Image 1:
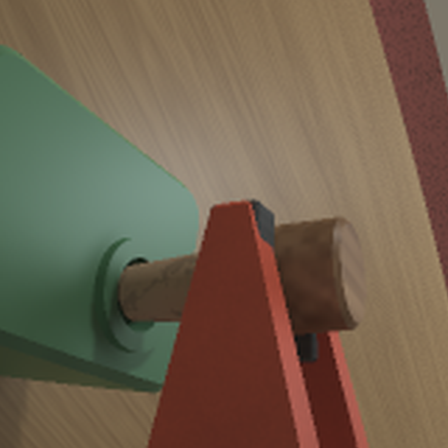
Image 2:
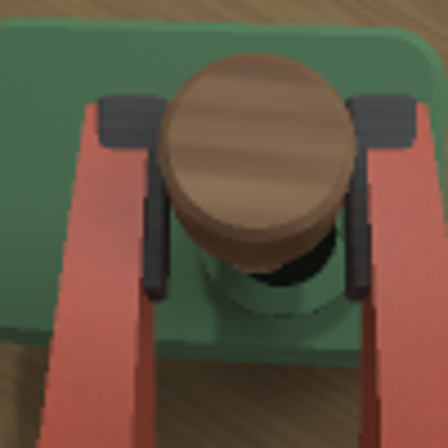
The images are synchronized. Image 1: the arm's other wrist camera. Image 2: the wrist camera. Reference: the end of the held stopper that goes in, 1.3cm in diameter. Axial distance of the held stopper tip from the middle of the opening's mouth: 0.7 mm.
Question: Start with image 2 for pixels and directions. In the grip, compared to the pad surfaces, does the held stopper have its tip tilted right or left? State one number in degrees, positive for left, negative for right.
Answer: 0
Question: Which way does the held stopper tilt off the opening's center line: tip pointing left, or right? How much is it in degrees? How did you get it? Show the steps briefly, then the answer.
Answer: Tip at (256, 235)
30 mm back along its center line: (256, 172)
If it were straight, that would be at (231, 197)
The difference has a component of 24.8 px right
At about 9.95 px/mm, that's 24.8 / 9.95 = 2.5 mm
Its back end leans asin(2.5 / 30) = 5° that way, so its tip points left
Answer: Left, 5°
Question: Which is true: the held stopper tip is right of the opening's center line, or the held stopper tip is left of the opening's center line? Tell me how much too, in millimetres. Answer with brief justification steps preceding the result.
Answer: Tip at (256, 235), opening at (282, 232)
Gap along the axis ≈ 0.7 mm
Pushed straight in, it lands at (257, 236)
Its miss has a component of 25.2 px left
Scale that way ≈ 7.87 px/mm
Offset = 25.2 / 7.87 = 3.2 mm
Answer: Left, 3.2 mm
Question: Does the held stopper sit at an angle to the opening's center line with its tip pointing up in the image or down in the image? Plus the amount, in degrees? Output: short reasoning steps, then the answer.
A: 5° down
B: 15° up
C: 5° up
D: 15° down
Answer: Tip at (256, 235)
30 mm back along its center line: (256, 172)
If it were straight, that would be at (231, 197)
The difference has a component of 24.8 px up in the image
At about 9.81 px/mm, that's 24.8 / 9.81 = 2.5 mm
Its back end leans asin(2.5 / 30) = 5° that way, so its tip points down in the image
Answer: A
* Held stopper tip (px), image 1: (133, 293)
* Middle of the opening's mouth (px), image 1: (140, 295)
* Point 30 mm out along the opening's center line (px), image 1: (288, 292)
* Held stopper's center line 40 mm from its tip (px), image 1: (350, 273)
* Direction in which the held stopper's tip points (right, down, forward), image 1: [-0.94, 0.14, 0.32]
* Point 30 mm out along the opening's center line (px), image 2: (264, 194)
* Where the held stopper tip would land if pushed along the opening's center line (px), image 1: (130, 293)
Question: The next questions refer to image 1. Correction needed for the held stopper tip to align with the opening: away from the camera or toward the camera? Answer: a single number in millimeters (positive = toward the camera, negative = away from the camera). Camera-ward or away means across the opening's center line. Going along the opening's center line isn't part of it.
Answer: -3.2
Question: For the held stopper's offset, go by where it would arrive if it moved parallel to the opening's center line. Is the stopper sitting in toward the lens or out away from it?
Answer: in
